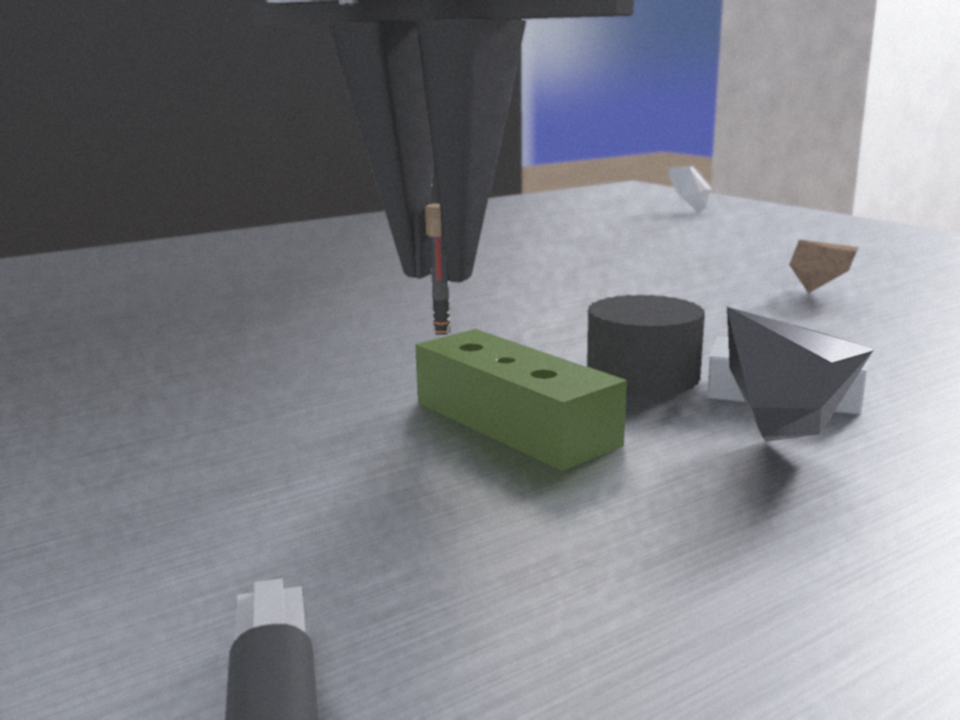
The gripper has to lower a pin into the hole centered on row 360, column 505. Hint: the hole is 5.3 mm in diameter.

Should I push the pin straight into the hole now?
Not yet. Move the pin 19 mm right and 13 mm towards the camera. Then push it straight in.
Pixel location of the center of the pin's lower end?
[441, 332]
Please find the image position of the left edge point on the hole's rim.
[496, 360]
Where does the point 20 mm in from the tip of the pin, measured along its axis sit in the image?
[439, 267]
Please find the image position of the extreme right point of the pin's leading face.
[450, 332]
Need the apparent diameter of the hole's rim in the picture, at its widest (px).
19
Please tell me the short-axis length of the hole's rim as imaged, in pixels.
6
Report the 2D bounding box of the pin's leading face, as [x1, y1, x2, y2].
[433, 330, 450, 335]
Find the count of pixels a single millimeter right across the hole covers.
3.5
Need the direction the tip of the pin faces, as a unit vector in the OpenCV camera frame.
[0.02, 0.95, 0.33]
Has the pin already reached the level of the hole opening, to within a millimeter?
no
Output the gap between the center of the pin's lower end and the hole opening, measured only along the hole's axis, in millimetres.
5
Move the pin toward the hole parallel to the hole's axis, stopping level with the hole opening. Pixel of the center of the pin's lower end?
[442, 346]
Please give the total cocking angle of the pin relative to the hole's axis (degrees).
0
